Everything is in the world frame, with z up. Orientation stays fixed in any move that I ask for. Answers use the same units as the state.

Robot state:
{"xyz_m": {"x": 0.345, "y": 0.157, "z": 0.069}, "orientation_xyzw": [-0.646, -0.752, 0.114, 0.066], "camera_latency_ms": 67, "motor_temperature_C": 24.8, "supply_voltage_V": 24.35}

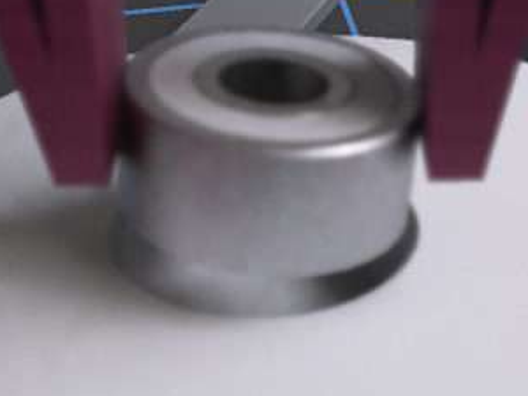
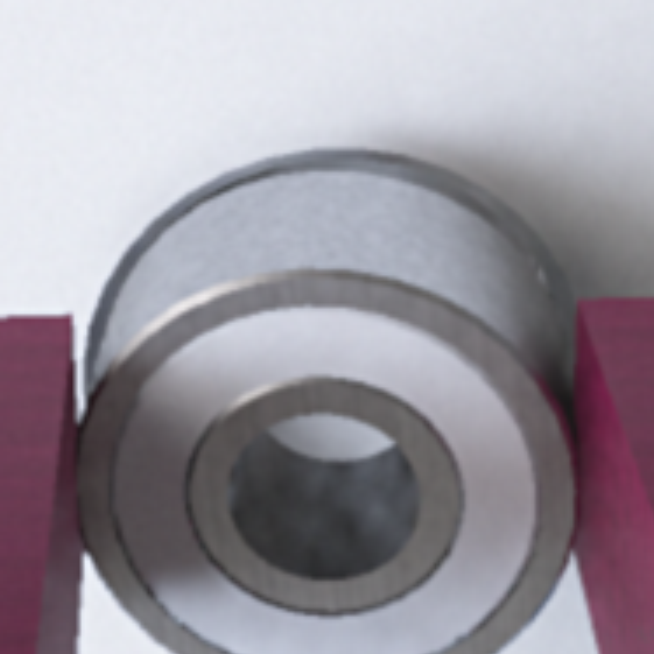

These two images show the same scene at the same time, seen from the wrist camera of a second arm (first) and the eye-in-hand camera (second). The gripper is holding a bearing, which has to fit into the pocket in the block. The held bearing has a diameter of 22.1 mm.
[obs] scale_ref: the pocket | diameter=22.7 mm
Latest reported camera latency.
67 ms
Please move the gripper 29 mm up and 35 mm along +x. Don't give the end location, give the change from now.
{"x": 0.035, "y": 0.000, "z": 0.029}
